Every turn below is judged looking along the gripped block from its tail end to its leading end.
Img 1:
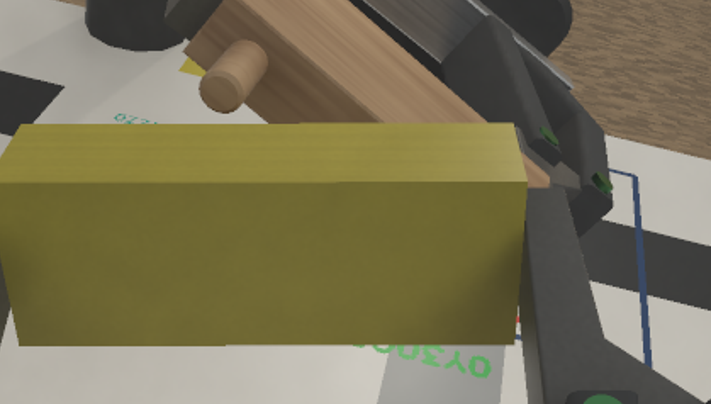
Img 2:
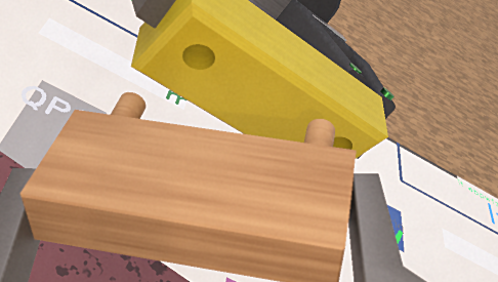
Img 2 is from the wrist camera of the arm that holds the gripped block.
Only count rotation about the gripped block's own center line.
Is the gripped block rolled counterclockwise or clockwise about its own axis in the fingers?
Clockwise
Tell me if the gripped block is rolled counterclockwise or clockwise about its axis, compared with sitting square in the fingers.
Clockwise
